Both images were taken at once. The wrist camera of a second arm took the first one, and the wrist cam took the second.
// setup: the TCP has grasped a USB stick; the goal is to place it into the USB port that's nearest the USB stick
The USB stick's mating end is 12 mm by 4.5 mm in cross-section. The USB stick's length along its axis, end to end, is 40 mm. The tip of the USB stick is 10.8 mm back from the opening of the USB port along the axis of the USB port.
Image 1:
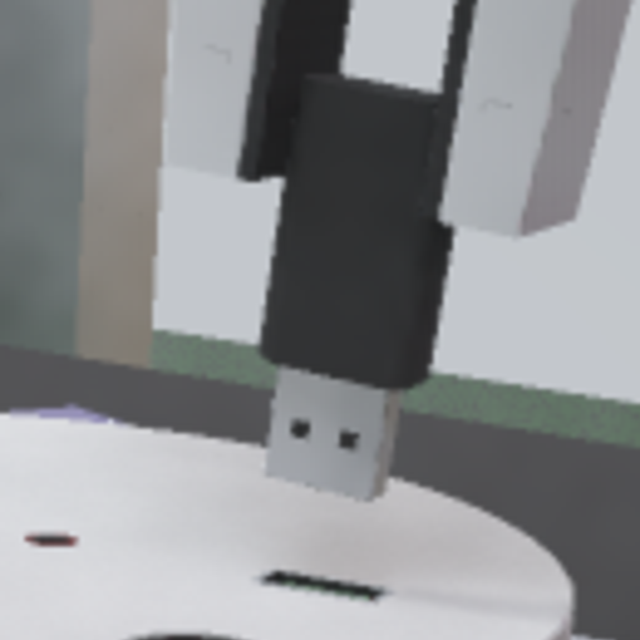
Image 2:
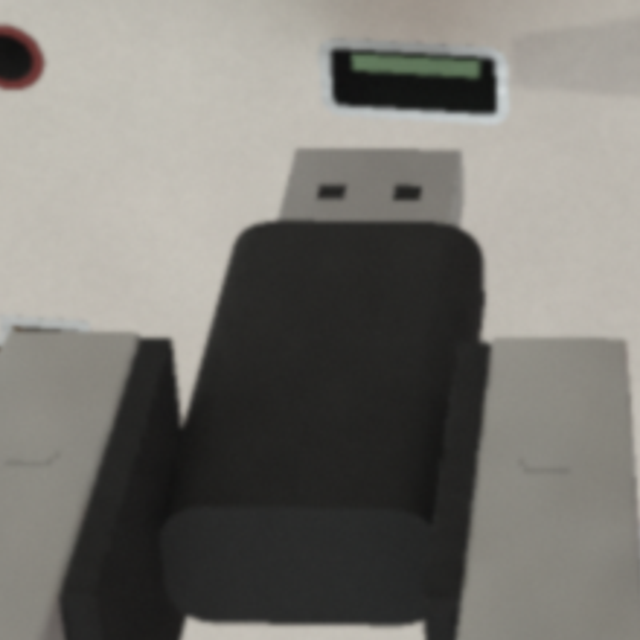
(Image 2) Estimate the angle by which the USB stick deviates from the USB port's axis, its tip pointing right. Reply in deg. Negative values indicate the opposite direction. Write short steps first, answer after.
Tip at [380, 172]
30 mm back along its center line: [325, 451]
If it were straight, that would be at [281, 448]
The difference has a component of 41.8 px right
At about 16.38 px/mm, that's 41.8 / 16.38 = 2.6 mm
Its rear end leans asin(2.6 / 30) = 5° that way, so its tip points left
=> -5

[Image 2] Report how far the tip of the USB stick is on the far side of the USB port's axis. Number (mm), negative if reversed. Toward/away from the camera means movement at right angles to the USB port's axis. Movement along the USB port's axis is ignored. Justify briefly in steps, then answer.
Image 2: tip at [380, 172], USB port at [413, 81]
Image 1: tip at [323, 485], USB port at [323, 586]
Let g be the gap along the axis, d the offset away from image 2's camera, and s the offset to the right in image 2
s ≈ 0.0 mm
In image 2 it looks 7.0 mm out along the axis: 0.56 g + 0.83 d = 7.0
In image 1 it looks 10.2 mm out along the axis: 0.97 g - 0.19 d - 0.16 s = 10.2
Solving: g = 10.7 mm, d = 1.2 mm
=> +1.2
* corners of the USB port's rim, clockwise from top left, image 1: [257, 581], [276, 571], [389, 590], [371, 601]
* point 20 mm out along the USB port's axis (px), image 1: [338, 394]
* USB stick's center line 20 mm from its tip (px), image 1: [355, 292]
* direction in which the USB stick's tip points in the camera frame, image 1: [-0.13, 0.92, 0.36]
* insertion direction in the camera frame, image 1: [-0.05, 0.95, 0.32]
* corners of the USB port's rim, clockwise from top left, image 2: [329, 47], [496, 56], [498, 115], [333, 105]
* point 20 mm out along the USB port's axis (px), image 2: [358, 236]
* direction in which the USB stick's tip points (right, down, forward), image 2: [0.02, -0.48, 0.88]
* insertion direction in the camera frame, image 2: [0.11, -0.47, 0.88]
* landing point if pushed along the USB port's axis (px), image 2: [409, 92]
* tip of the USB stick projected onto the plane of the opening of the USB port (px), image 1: [316, 587]

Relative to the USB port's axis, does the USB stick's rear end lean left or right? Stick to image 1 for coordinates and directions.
right

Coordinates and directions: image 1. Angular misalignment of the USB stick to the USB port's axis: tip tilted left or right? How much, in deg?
5° left
